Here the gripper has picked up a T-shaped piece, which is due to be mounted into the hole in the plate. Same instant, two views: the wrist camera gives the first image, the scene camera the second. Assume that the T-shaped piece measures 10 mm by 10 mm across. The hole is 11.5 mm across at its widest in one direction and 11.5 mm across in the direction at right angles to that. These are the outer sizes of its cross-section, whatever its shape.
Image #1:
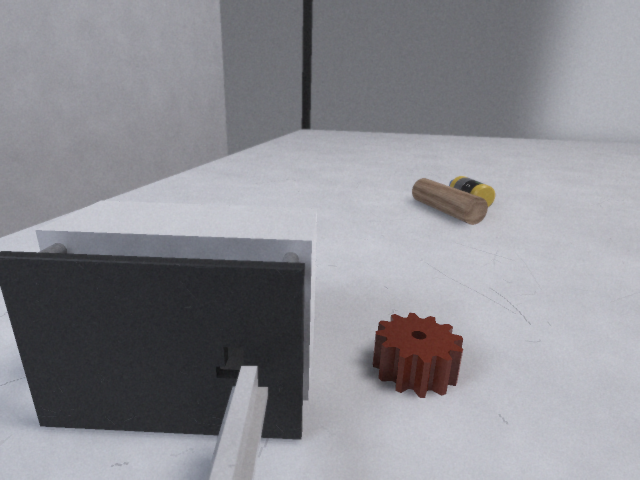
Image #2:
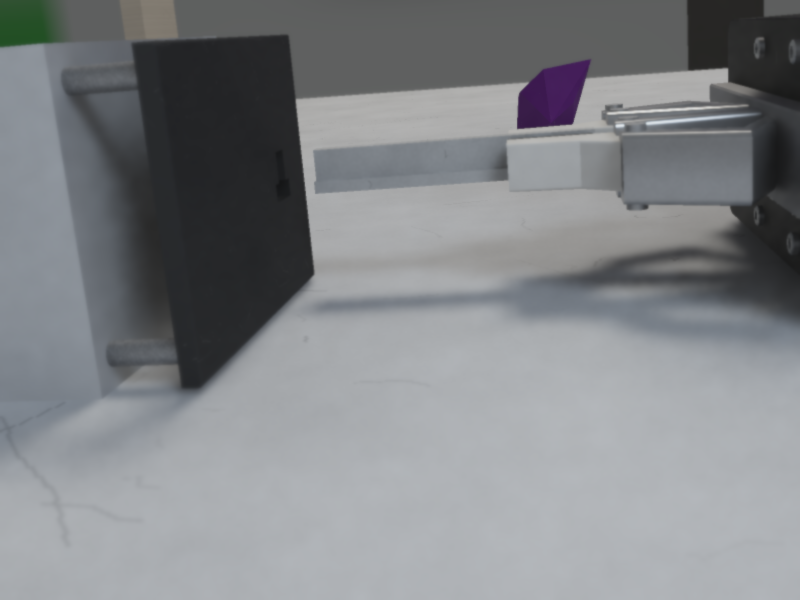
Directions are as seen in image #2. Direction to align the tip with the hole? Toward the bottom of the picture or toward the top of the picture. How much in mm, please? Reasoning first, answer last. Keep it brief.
Tip at (317, 170), hole at (281, 175)
Gap along the axis ≈ 7.1 mm
Pushed straight in, it lands at (288, 171)
Its miss has a component of 2.7 px toward the top of the picture
Scale that way ≈ 4.21 px/mm
Offset = 2.7 / 4.21 = 0.6 mm
=> 0.6 mm down
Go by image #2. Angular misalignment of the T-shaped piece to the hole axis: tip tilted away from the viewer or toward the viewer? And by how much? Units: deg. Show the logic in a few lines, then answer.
Tip at (317, 170)
30 mm back along its center line: (440, 161)
If it were straight, that would be at (440, 161)
The difference has a component of 0.7 px away from the viewer
At about 0.54 px/mm, that's 0.7 / 0.54 = 1.3 mm
Its tail end leans asin(1.3 / 30) = 2° that way, so its tip points toward the viewer
=> 2° toward
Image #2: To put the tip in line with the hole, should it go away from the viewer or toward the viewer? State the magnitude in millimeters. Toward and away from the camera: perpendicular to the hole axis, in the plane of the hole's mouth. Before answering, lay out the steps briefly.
Image #2: tip at (317, 170), hole at (281, 175)
Image #1: tip at (250, 380), hole at (234, 363)
Let g be the gap along the axis, d the offset away from image #2's camera, and s the offset downward in image #2
s ≈ -0.6 mm
In image #2 it looks 8.5 mm out along the axis: 0.96 g + 0.28 d = 8.5
In image #1 it looks 5.9 mm across the axis (right is positive): 0.98 d + 0.22 s = 5.9
Solving: g = 7.1 mm, d = 6.2 mm
=> 6.2 mm toward
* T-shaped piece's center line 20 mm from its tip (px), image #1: (236, 438)
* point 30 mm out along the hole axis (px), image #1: (202, 446)
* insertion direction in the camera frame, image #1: [0.04, -0.35, 0.94]
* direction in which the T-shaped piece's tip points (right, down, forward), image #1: [-0.01, -0.35, 0.94]
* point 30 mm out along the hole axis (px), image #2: (406, 166)
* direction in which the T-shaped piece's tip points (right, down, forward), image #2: [-0.99, 0.05, 0.13]
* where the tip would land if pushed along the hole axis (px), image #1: (254, 364)
